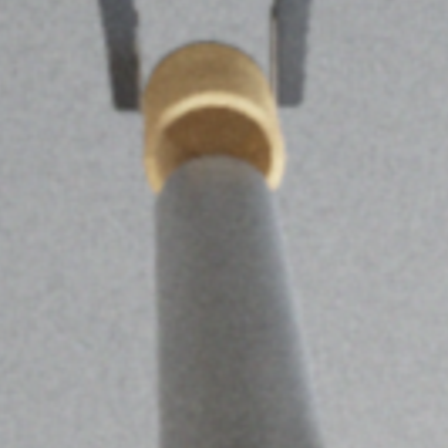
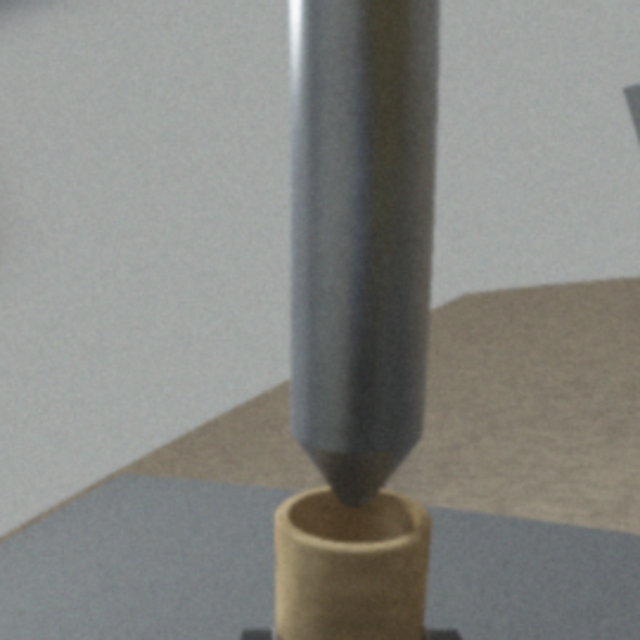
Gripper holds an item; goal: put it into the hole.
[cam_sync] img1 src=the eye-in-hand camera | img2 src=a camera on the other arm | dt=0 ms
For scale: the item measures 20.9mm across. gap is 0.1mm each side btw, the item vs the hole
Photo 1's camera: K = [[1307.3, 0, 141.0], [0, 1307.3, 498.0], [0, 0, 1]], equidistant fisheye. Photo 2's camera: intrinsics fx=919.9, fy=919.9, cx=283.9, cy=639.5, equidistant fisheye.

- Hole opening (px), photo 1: (213, 159)
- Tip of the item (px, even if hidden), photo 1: (212, 182)
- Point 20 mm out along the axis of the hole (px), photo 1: (219, 207)
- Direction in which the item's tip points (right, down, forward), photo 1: [0.00, -0.61, 0.79]
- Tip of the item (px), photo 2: (354, 501)
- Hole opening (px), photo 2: (354, 514)
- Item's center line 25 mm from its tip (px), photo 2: (359, 353)
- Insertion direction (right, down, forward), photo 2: [0.00, 0.84, 0.54]
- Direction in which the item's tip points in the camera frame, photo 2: [0.00, 0.84, 0.54]
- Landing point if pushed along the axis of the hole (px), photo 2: (354, 502)
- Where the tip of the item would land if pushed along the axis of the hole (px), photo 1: (212, 182)
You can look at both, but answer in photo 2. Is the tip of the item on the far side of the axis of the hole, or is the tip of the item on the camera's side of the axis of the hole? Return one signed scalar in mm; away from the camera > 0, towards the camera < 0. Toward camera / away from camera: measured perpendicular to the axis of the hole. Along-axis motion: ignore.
5
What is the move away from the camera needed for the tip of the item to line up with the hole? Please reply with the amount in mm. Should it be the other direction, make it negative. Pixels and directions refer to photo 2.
-5
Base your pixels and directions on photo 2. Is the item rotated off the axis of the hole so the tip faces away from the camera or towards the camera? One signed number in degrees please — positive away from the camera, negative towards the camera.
1
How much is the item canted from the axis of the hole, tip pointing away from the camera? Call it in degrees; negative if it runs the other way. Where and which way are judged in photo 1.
1
